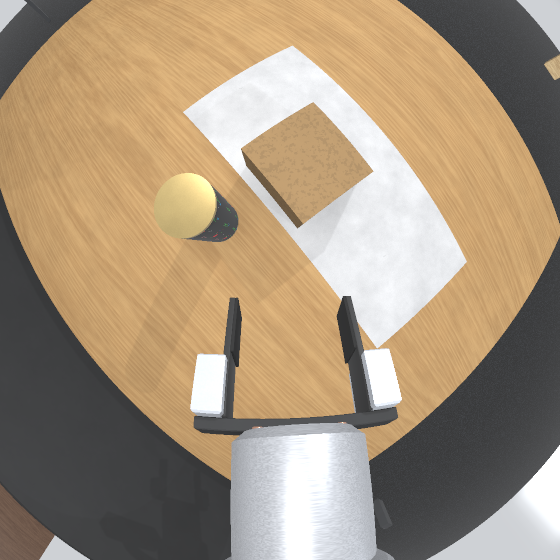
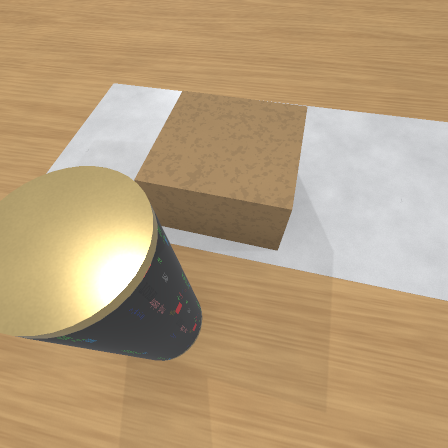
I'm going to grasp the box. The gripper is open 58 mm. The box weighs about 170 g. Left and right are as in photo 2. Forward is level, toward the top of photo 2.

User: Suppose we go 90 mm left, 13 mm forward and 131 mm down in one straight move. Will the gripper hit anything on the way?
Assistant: Yes.
